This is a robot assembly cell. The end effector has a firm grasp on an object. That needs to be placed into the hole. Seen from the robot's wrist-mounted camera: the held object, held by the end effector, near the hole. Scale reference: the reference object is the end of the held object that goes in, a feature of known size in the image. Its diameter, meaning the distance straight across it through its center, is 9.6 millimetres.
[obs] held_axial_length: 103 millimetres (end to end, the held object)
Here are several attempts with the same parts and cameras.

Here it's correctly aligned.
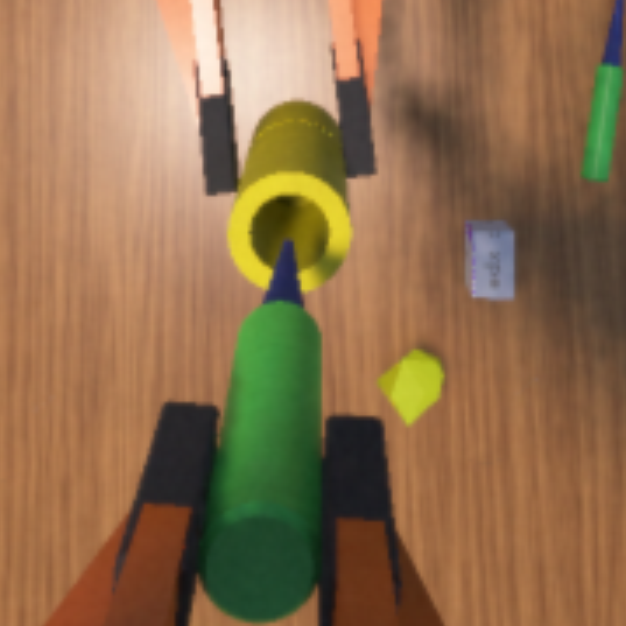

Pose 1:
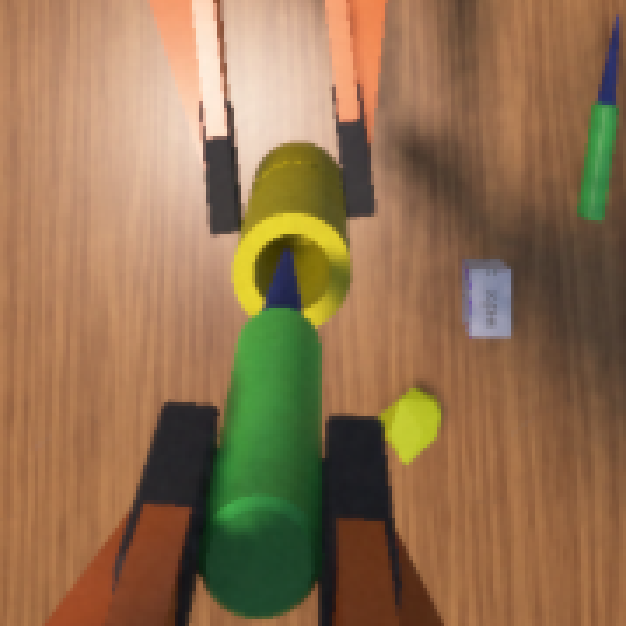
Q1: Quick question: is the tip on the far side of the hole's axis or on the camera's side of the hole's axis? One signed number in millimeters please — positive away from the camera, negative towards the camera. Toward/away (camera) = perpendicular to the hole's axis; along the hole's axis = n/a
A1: -8
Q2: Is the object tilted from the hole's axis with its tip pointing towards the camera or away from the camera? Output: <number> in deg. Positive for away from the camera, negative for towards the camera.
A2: 0

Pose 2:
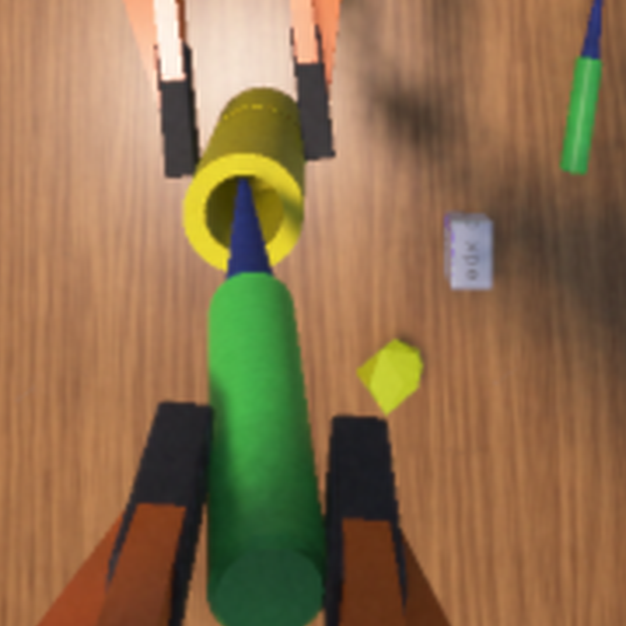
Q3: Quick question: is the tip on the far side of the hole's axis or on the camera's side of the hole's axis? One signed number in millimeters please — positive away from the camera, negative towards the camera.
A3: -9
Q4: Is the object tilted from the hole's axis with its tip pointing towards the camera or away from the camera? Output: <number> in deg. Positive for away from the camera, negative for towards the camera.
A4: -7

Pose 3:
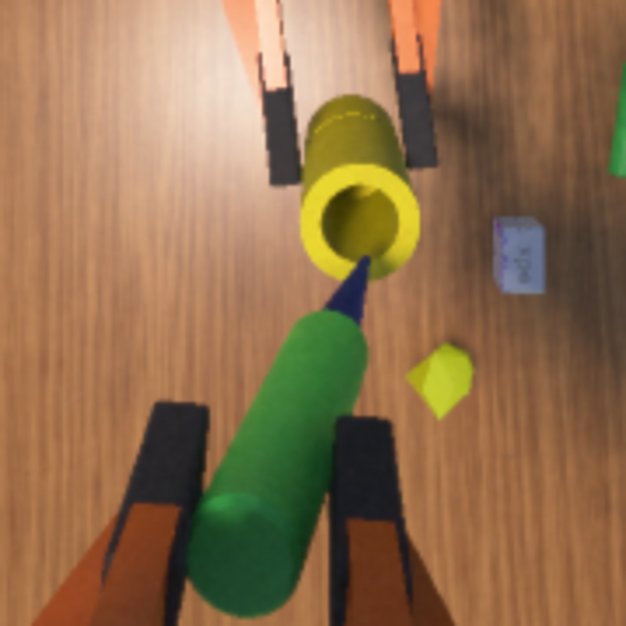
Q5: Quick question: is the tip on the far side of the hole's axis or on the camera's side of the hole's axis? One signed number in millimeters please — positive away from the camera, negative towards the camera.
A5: 4
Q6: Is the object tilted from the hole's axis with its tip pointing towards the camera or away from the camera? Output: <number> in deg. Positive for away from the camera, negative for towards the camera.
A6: 3

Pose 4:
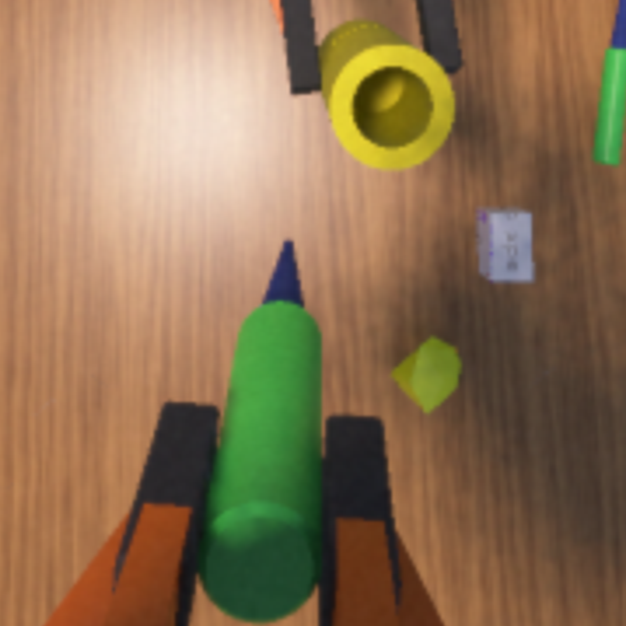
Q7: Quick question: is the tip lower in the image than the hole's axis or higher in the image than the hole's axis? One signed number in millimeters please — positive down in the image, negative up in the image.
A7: 27
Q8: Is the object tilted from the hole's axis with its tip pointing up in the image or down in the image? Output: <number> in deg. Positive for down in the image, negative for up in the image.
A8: -3

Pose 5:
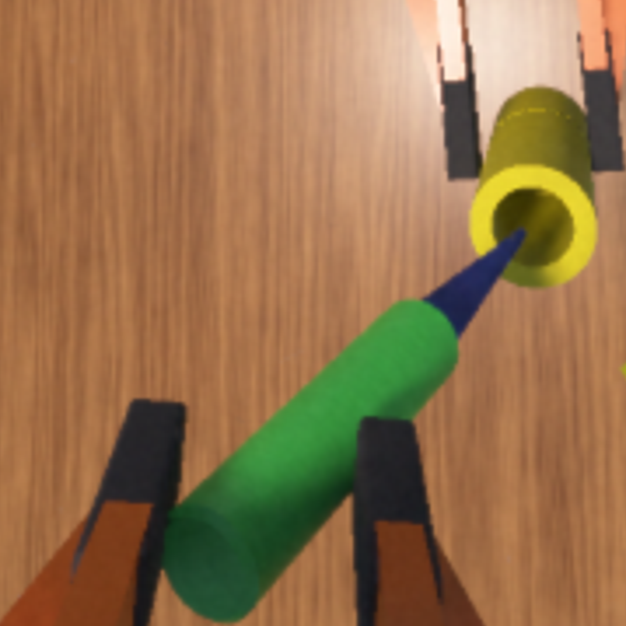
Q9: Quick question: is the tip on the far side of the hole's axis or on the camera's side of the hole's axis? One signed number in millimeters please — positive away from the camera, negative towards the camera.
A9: -3
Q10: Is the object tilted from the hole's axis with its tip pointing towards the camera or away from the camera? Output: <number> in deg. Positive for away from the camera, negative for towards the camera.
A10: -4
